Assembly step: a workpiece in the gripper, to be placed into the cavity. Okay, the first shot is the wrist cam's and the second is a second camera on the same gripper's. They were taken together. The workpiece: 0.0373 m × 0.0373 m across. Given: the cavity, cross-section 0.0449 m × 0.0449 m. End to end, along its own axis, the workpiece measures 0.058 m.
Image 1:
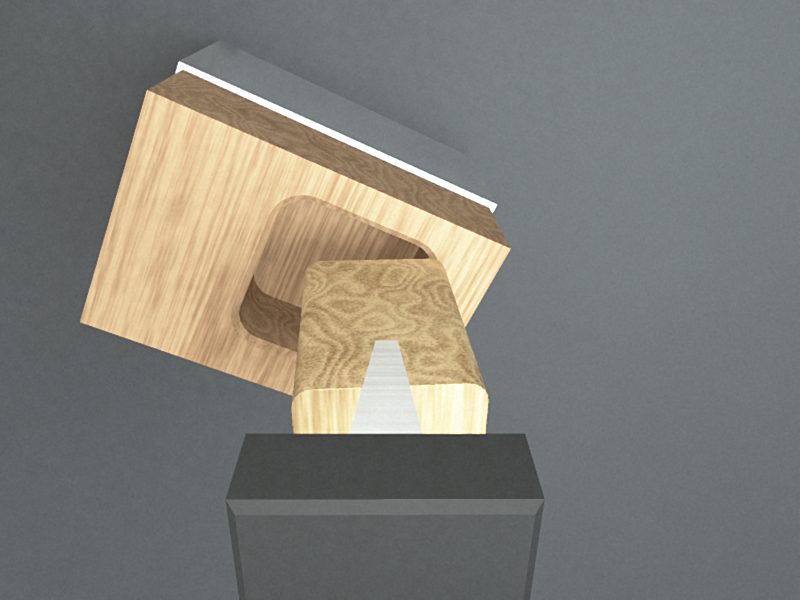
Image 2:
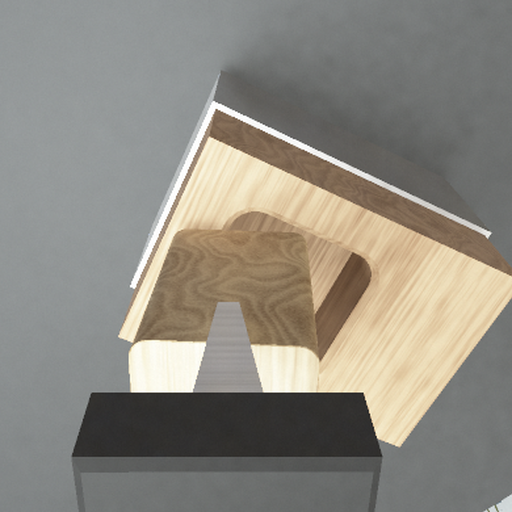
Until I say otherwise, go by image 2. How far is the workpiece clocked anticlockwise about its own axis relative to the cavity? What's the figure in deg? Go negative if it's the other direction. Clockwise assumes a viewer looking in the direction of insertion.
24.4
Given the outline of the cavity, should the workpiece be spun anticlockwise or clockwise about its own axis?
Clockwise
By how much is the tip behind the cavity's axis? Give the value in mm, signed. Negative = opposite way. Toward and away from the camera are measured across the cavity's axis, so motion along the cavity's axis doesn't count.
-6.0
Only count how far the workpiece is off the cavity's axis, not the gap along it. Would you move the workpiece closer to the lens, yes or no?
No
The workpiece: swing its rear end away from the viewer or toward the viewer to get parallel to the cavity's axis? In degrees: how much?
0.9° away
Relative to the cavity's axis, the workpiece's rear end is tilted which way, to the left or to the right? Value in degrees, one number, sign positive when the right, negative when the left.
-2.1
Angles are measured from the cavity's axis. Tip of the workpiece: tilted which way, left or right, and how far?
2.1° to the right
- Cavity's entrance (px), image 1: [334, 295]
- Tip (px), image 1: [375, 321]
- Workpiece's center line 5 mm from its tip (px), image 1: [376, 330]
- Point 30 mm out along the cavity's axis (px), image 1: [328, 352]
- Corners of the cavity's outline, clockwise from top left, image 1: [286, 192], [442, 258], [374, 384], [230, 331]
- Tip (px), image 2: [238, 291]
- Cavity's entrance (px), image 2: [278, 300]
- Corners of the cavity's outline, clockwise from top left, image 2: [241, 205], [382, 267], [309, 383], [178, 330]
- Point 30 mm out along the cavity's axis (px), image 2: [282, 357]
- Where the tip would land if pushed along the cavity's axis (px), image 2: [239, 283]
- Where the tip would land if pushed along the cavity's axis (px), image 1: [375, 312]
